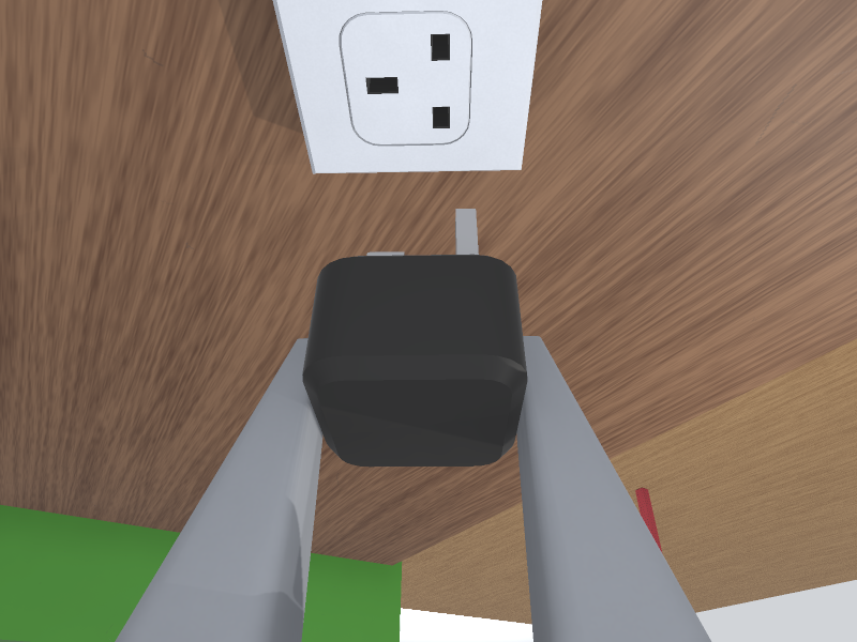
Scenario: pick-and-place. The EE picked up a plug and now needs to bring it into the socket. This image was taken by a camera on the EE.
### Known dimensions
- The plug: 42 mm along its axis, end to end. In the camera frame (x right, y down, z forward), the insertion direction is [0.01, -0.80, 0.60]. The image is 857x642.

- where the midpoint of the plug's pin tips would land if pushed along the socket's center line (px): (423, 82)

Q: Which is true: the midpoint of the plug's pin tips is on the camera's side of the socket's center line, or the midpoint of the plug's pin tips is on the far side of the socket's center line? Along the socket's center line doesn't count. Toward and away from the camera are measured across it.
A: camera's side
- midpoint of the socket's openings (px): (408, 85)
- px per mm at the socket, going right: 3.4
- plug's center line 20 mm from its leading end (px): (419, 330)

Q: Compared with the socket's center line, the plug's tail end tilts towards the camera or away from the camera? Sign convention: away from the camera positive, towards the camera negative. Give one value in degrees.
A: 0.0
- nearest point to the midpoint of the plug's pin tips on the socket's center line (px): (399, 258)
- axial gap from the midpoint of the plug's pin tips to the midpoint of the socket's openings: 68.4 mm

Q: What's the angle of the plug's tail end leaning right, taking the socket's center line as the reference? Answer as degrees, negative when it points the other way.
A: 0.0
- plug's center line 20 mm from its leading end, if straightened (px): (419, 330)
